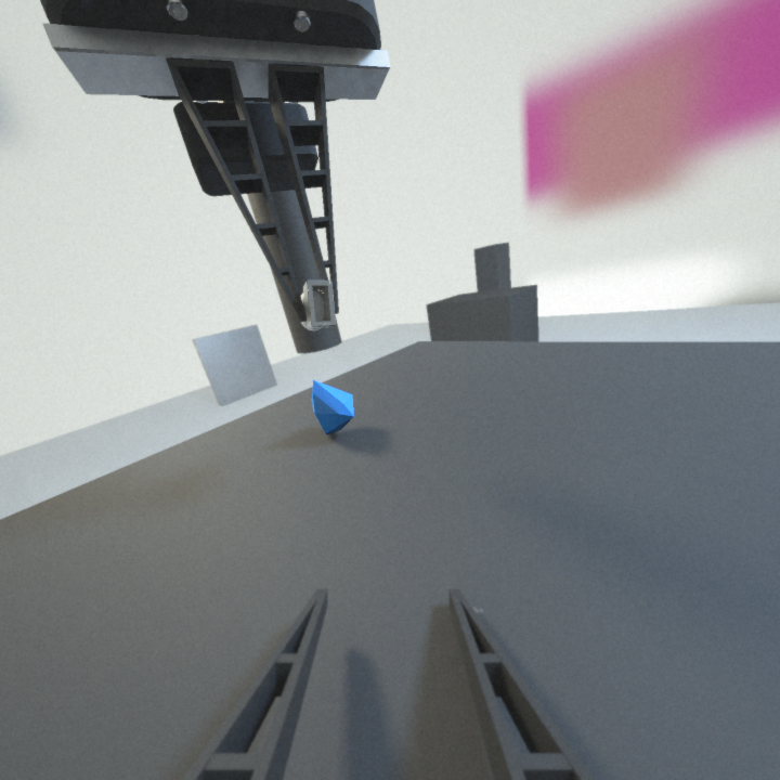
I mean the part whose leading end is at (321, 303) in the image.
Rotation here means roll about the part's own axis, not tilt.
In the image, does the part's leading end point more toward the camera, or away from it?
Toward
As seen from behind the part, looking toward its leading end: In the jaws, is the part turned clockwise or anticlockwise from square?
Anticlockwise
